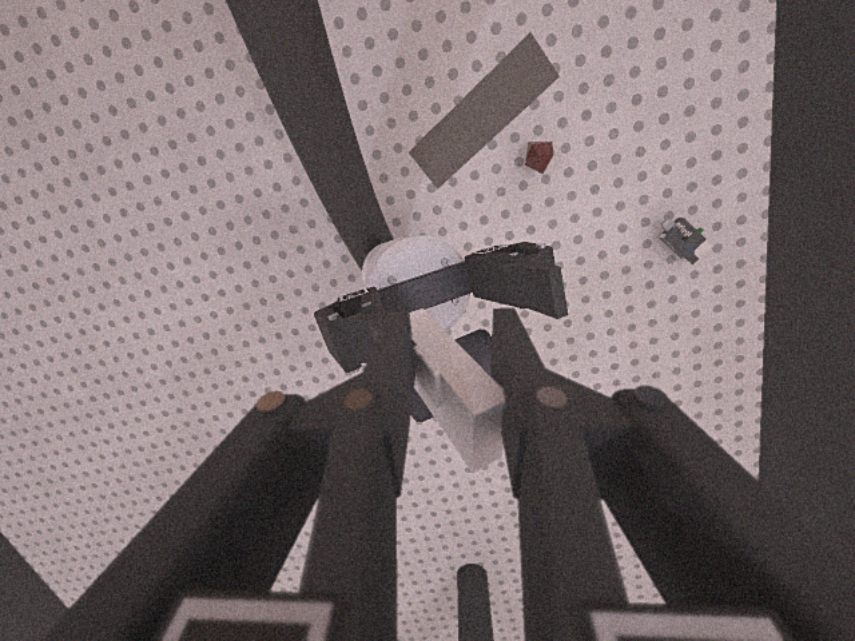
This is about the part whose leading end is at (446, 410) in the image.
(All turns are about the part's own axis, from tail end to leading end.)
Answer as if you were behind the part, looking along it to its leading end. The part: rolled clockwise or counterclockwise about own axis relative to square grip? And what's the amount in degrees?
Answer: 30° counterclockwise
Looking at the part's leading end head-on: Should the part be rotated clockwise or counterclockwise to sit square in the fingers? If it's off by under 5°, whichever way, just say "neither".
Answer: counterclockwise
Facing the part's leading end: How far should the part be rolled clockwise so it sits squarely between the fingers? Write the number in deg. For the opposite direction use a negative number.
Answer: -30
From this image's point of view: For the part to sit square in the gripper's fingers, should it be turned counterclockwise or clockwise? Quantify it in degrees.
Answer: 30° clockwise
